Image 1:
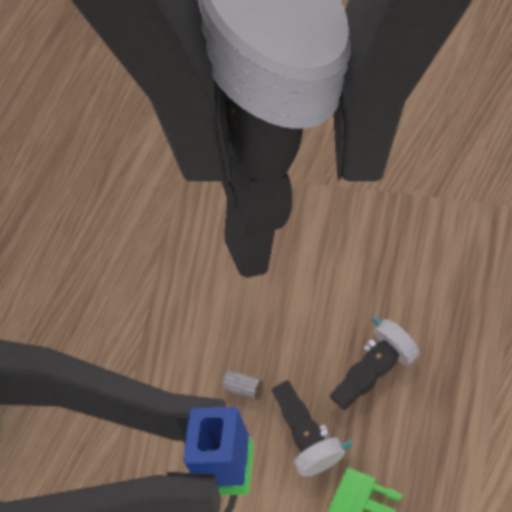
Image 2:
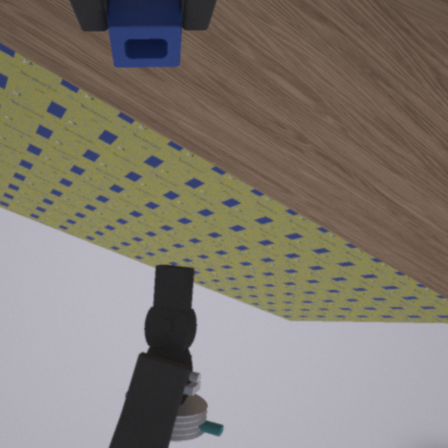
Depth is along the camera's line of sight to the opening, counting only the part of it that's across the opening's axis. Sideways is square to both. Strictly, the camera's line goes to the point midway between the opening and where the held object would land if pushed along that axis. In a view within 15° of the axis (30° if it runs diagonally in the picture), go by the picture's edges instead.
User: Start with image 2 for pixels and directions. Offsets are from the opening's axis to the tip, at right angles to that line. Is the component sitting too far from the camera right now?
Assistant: Yes
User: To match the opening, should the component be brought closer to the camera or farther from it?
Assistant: Closer
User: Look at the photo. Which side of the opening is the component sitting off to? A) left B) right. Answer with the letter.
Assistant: B
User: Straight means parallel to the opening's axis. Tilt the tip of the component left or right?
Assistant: Left
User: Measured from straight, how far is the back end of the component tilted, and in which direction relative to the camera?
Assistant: 20.4°, away from the camera
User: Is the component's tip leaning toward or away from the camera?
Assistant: It's leaning toward the camera.
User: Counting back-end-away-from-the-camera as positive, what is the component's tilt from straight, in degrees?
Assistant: 20.4 degrees
